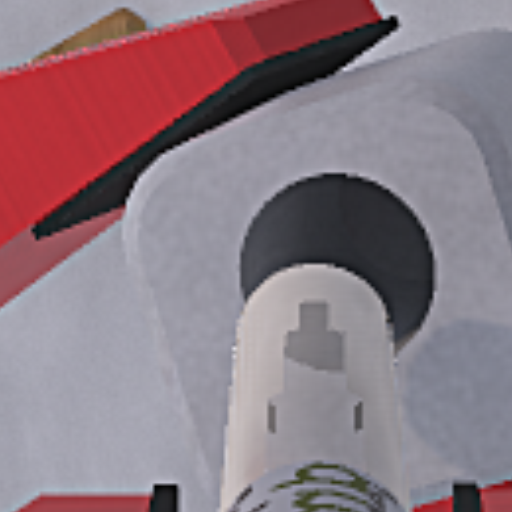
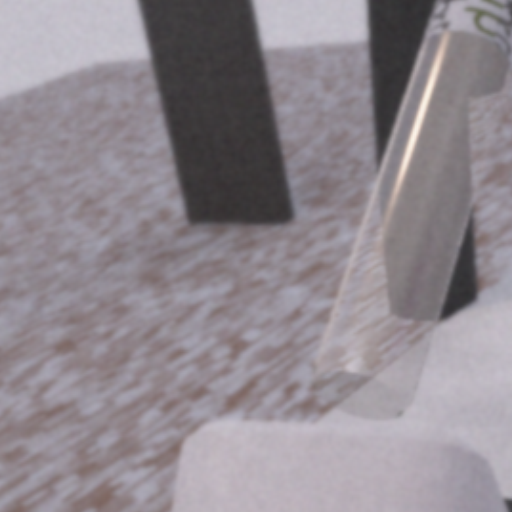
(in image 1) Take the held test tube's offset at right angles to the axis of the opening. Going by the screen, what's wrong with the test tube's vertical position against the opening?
It's low
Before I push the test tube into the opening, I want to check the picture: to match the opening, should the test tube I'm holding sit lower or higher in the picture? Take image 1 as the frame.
higher
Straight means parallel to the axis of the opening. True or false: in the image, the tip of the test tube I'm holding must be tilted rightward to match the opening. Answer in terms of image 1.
True
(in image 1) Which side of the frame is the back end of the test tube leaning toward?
Right
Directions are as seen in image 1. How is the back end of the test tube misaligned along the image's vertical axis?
Tilted down
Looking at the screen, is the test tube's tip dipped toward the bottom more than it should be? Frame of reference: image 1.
No
